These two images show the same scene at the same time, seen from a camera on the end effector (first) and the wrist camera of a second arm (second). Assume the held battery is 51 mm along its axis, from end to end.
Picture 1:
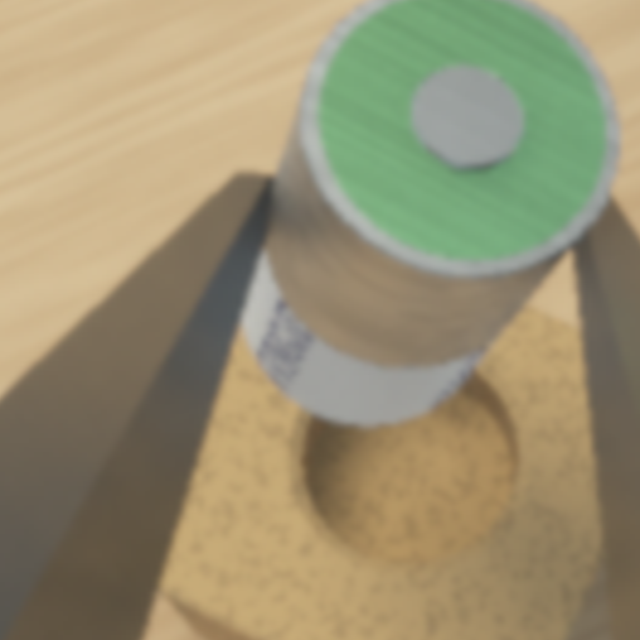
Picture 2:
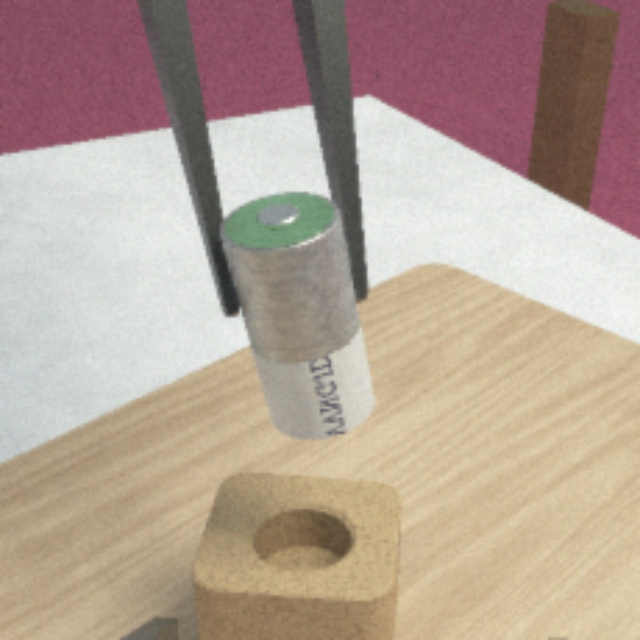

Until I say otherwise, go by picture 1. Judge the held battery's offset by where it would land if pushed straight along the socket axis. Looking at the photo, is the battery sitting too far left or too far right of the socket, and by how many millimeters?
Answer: Too far left, 4.8 mm
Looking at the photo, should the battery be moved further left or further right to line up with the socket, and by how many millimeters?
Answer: Further right, 4.8 mm
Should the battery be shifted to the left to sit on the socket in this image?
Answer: No
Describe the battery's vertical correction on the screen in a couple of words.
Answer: Move it down
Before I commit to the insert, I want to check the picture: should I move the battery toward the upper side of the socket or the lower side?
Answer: Move it toward the lower side in the picture.
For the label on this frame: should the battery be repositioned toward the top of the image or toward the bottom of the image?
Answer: Bottom
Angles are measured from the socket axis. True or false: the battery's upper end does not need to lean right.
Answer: true
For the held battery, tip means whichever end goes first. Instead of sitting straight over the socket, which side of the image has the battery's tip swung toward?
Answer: Left
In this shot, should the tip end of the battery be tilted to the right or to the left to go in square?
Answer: It should be tilted to the right.
